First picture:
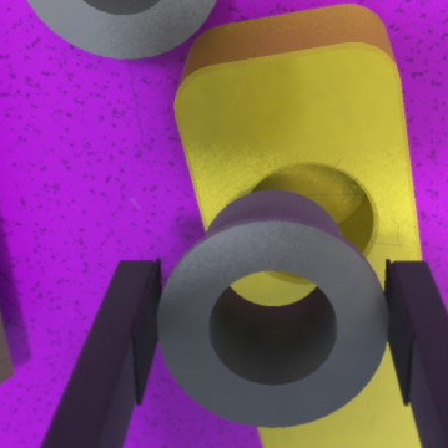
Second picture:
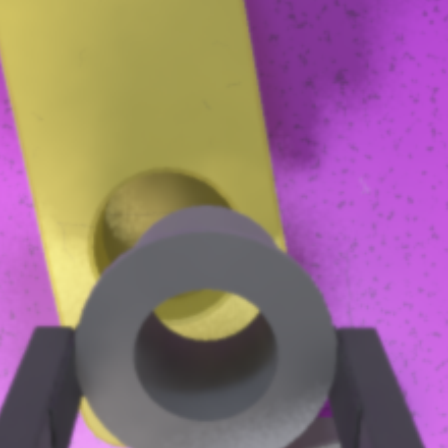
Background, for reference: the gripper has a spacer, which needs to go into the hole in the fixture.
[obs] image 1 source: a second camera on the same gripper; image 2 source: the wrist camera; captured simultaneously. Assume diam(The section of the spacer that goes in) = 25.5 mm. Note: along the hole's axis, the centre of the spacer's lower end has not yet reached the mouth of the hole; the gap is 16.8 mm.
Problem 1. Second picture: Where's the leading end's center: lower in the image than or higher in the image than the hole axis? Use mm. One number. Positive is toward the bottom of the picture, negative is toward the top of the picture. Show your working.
Leading end at (206, 284), hole at (168, 248)
Gap along the axis ≈ 16.8 mm
Pushed straight in, it lands at (204, 266)
Its miss has a component of 17.9 px toward the bottom of the picture
Scale that way ≈ 5.7 px/mm
Offset = 17.9 / 5.7 = 3.1 mm
=> 3.1
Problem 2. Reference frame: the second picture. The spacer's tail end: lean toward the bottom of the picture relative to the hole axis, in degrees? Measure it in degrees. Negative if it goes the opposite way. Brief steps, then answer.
Leading end at (206, 284)
20 mm back along its center line: (206, 334)
If it were straight, that would be at (208, 311)
The difference has a component of 23.6 px toward the bottom of the picture
At about 7.08 px/mm, that's 23.6 / 7.08 = 3.3 mm
Its tail end leans asin(3.3 / 20) = 9° that way, so its leading end points toward the top of the picture
=> 9
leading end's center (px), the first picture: (273, 257)
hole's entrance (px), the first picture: (307, 225)
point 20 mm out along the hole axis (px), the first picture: (308, 282)
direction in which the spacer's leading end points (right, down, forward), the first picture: [-0.02, -0.37, 0.93]
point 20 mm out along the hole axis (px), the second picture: (165, 268)
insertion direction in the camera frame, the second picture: [-0.04, -0.21, 0.98]
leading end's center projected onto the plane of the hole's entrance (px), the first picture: (275, 211)
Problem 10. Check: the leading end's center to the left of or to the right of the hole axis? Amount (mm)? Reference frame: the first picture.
left, 6.3 mm
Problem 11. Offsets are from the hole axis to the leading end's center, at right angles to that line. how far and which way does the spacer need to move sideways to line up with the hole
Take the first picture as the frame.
6.3 mm right
